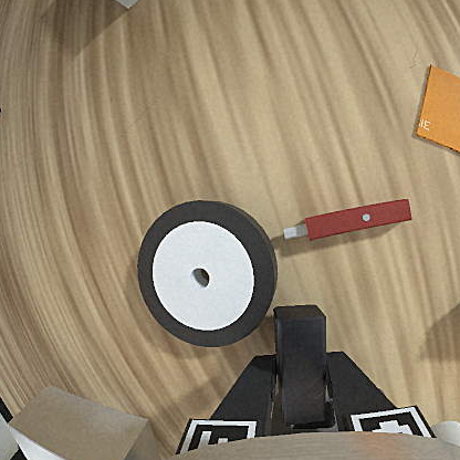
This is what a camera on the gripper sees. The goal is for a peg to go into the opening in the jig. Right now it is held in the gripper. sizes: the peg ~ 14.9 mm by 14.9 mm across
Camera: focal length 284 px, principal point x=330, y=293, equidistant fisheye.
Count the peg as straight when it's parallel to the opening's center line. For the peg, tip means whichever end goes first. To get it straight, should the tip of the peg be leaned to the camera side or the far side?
Lean it 4.4° to the far side.
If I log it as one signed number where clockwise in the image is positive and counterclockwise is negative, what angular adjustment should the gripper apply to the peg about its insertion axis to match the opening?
10.6°
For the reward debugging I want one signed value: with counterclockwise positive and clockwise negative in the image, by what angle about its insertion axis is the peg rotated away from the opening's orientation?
10.6°
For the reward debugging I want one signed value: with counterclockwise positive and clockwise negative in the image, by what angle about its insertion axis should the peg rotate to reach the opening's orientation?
-10.6°
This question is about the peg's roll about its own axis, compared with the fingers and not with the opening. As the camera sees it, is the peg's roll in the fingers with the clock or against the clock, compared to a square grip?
against the clock
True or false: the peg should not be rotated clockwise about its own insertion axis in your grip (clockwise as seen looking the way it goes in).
False
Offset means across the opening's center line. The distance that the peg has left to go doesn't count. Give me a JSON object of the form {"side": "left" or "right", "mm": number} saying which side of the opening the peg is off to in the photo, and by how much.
{"side": "left", "mm": 3}
